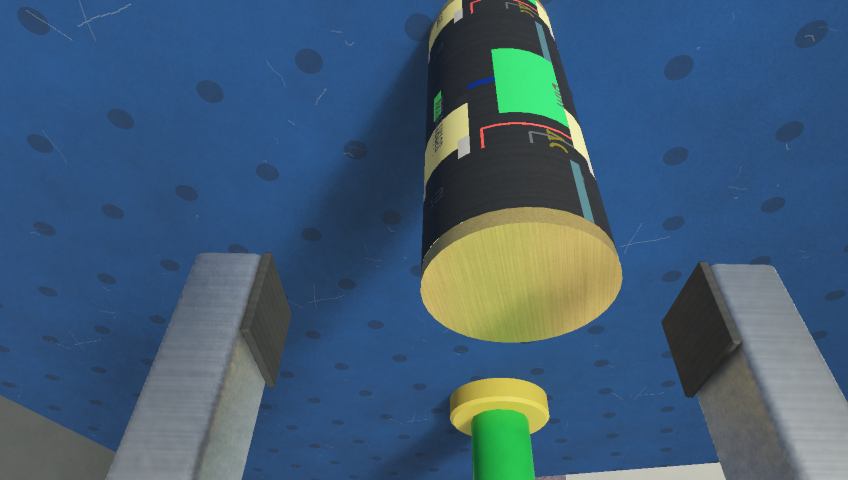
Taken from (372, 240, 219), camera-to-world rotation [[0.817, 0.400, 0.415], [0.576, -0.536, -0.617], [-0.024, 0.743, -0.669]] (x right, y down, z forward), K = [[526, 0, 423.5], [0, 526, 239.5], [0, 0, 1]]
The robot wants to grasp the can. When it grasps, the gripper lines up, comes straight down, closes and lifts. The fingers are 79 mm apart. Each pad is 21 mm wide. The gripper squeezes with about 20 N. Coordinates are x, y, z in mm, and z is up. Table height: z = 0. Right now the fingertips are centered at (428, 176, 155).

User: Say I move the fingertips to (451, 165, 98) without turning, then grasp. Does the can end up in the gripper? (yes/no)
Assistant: yes

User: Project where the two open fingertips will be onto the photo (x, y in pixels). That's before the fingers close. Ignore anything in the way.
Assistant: (375, 180) and (635, 185)
